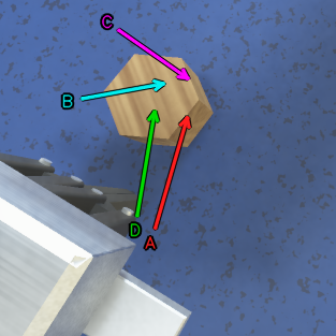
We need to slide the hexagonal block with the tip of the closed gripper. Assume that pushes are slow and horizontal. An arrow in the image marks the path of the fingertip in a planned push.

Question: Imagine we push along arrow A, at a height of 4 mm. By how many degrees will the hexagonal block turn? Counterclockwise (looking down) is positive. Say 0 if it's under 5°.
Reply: 27
